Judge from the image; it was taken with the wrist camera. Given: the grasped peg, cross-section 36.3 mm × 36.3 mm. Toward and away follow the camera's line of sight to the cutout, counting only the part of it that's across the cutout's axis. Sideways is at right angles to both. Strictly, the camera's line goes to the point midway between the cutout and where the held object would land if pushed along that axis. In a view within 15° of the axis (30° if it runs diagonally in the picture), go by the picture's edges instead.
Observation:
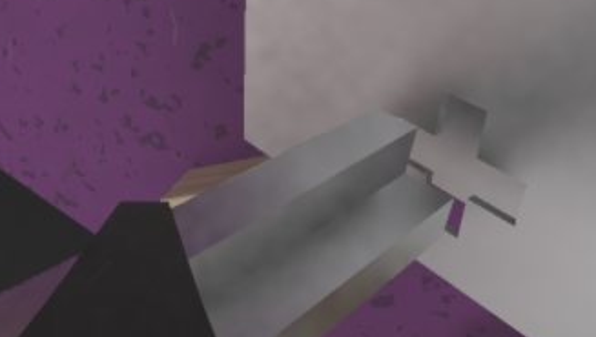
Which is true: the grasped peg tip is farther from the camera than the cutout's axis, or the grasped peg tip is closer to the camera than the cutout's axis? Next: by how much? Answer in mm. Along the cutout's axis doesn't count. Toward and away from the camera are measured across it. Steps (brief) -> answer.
Tip at [381, 180], cutout at [450, 167]
Gap along the axis ≈ 11.5 mm
Pushed straight in, it lands at [413, 164]
Its miss has a component of 30.5 px farther from the camera
Scale that way ≈ 2.94 px/mm
Offset = 30.5 / 2.94 = 10.4 mm
Final answer: Farther, 10.4 mm

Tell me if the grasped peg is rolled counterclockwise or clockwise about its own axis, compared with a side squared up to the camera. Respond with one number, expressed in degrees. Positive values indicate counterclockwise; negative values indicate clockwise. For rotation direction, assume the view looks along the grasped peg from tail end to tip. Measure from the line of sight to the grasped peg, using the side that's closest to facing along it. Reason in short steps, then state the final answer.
Across its tip, its midline runs from [325, 152] to [445, 213]
Square to the camera, that would run from [342, 124] to [423, 240]
So it's rolled about 35° counterclockwise
Final answer: +35

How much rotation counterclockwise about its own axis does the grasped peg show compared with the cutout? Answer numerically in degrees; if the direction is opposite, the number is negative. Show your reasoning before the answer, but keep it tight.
Across its tip, its midline runs from [325, 152] to [445, 213]
Matched to the cutout, that would run from [324, 153] to [445, 211]
So it's rolled about 1° clockwise
Final answer: -1

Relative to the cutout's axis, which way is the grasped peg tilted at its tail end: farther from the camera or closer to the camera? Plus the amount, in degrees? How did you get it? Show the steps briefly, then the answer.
Tip at [381, 180]
50 mm back along its center line: [248, 266]
If it were straight, that would be at [217, 266]
The difference has a component of 22.3 px closer to the camera
At about 2.17 px/mm, that's 22.3 / 2.17 = 10.3 mm
Its tail end leans asin(10.3 / 50) = 12° that way, so its tip points farther from the camera
Final answer: Closer, 12°

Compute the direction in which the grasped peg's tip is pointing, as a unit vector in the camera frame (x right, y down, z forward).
[0.71, -0.28, 0.65]

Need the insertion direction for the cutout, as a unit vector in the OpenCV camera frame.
[0.82, -0.32, 0.47]

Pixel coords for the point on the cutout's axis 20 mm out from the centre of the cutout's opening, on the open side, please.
[393, 198]

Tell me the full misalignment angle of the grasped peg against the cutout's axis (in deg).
12°
